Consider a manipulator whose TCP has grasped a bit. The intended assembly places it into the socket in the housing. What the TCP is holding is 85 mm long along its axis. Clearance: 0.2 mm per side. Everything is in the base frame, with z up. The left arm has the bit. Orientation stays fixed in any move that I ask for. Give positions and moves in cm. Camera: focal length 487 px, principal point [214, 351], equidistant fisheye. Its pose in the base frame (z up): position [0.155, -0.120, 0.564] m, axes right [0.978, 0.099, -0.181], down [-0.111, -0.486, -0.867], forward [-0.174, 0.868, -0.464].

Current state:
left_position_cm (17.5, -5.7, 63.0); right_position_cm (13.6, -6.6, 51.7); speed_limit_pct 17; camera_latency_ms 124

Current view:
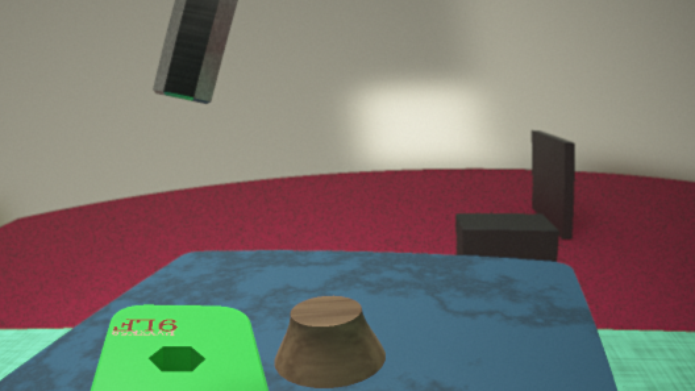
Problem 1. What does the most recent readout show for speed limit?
17%

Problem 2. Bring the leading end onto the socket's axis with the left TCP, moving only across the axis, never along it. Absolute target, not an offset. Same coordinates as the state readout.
(17.6, -6.2, 63.0)
